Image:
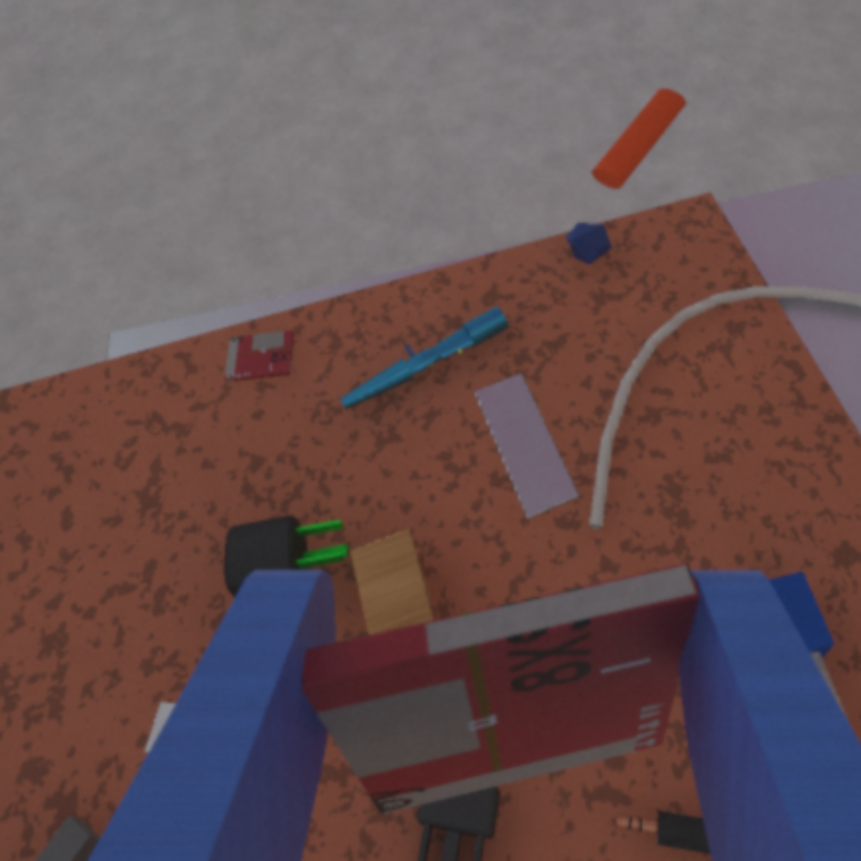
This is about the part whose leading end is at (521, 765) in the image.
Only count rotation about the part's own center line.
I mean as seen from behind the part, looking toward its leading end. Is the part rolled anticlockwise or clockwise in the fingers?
anticlockwise
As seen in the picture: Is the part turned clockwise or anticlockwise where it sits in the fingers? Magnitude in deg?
anticlockwise, 11 degrees
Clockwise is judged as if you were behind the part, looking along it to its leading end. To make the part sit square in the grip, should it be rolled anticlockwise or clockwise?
clockwise
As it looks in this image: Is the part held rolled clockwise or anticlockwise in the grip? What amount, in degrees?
anticlockwise, 11 degrees
